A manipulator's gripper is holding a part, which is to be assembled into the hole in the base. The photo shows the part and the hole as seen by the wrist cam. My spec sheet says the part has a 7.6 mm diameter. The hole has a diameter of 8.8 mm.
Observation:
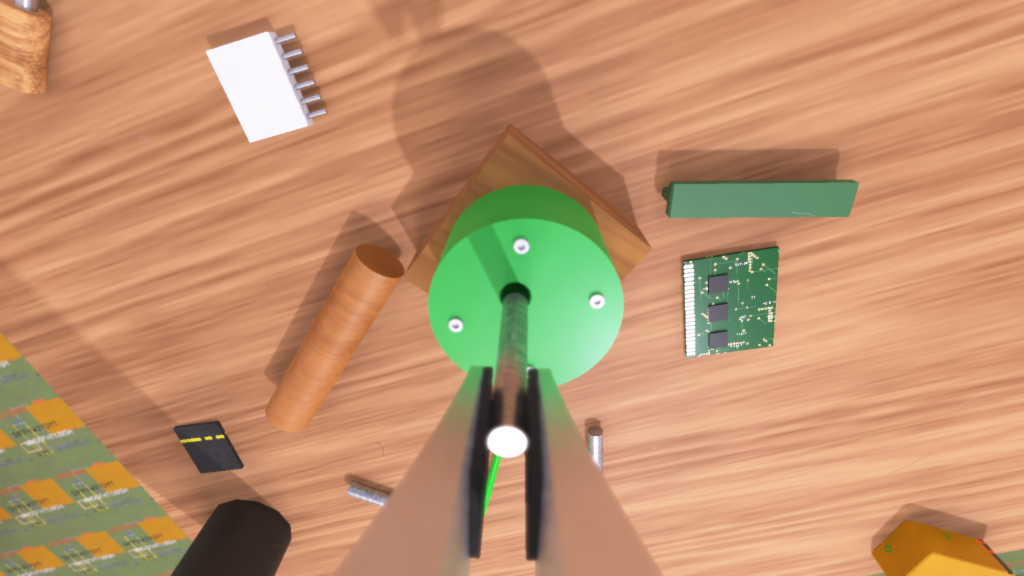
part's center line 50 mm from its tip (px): [508, 420]

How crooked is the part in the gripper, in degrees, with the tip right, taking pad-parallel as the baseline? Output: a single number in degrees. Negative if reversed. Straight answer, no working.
1
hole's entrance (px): [515, 296]
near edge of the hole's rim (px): [515, 283]
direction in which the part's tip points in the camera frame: [0.03, -0.44, 0.89]
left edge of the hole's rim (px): [500, 296]
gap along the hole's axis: 0.2 mm
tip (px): [515, 304]

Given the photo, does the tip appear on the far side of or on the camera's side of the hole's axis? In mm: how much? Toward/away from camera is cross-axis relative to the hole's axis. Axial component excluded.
far side, 2.4 mm

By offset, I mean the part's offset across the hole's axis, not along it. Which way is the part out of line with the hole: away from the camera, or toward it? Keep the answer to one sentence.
It is out of line away from the camera.
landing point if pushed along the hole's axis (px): [515, 303]
